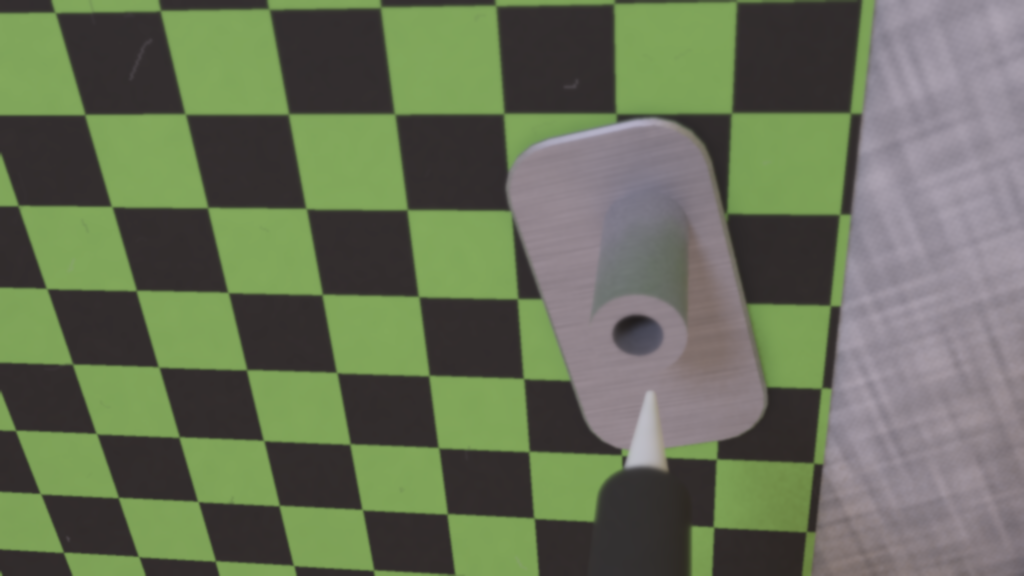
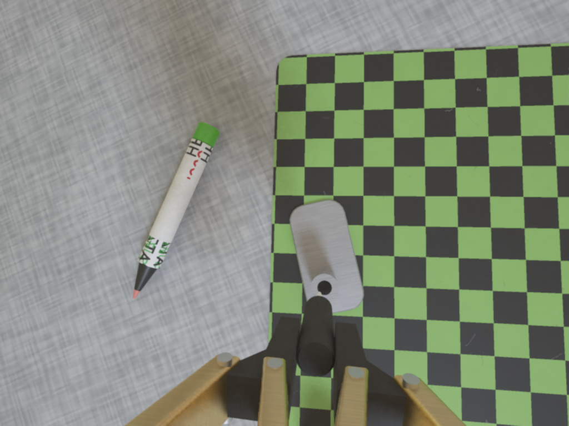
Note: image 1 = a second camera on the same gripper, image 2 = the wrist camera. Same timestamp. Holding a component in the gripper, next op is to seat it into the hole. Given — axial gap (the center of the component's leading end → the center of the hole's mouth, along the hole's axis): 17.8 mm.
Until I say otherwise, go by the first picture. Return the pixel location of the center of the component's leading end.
(650, 395)
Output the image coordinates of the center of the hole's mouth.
(637, 335)
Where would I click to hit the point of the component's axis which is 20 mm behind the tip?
(646, 465)
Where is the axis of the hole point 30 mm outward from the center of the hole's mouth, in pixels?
(629, 449)
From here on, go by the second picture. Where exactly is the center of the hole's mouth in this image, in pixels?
(324, 287)
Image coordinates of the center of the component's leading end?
(319, 293)
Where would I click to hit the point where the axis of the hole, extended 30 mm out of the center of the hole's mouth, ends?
(324, 294)
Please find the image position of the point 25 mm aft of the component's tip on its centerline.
(318, 306)
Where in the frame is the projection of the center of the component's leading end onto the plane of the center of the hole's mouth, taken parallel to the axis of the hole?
(319, 289)
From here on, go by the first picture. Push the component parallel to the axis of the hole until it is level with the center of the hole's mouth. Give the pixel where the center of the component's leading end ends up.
(654, 330)
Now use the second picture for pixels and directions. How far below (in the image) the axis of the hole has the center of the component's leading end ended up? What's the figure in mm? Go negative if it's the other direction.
1
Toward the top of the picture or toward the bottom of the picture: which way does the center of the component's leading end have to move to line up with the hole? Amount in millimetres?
1 mm up
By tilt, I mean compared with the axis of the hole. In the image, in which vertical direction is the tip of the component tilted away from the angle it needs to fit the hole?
Up
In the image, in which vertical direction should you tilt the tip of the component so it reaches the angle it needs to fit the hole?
Down
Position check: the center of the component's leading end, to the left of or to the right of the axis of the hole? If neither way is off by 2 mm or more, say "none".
Left
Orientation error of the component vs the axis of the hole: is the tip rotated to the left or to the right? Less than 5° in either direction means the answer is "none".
none
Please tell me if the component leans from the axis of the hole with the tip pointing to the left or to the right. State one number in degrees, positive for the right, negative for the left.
0
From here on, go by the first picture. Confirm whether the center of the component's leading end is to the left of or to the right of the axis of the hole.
Right
